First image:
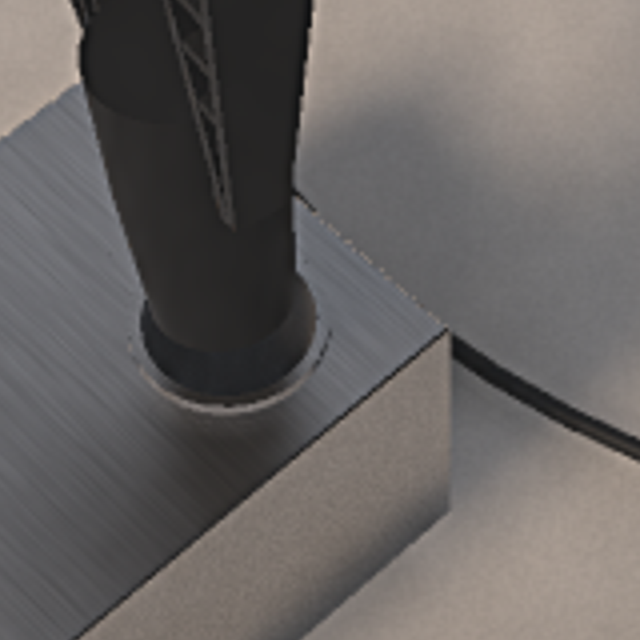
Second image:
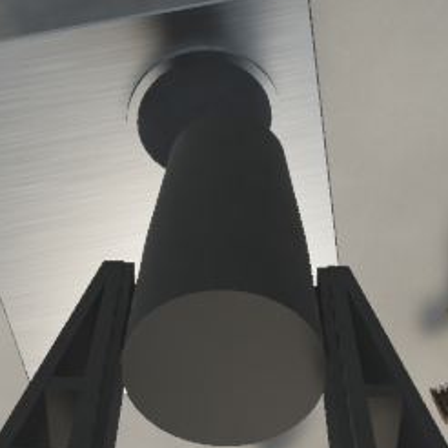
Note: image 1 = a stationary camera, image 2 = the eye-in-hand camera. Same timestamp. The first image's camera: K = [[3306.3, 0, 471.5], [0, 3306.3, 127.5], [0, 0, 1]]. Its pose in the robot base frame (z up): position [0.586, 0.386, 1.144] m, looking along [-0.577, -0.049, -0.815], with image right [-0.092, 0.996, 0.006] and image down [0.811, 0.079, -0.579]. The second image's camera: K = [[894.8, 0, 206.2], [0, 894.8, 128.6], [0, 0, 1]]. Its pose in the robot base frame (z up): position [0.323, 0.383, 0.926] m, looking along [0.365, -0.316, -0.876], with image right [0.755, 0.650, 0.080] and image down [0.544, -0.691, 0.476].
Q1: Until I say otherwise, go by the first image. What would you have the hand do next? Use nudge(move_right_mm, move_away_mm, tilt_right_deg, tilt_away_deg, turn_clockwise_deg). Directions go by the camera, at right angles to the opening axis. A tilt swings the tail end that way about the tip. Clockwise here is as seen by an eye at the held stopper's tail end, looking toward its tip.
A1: nudge(0.4, 3.1, 3, -6, 0)
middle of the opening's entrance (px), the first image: (228, 320)
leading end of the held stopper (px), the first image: (222, 292)
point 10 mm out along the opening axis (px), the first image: (224, 275)
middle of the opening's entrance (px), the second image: (204, 121)
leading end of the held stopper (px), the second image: (227, 165)
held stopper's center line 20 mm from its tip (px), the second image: (226, 243)
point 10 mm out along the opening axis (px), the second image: (210, 152)
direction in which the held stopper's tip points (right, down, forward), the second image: [0.03, -0.47, 0.88]
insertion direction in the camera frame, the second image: [-0.08, -0.48, 0.88]
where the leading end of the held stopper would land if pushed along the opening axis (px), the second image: (220, 130)
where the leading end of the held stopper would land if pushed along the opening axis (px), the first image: (227, 341)
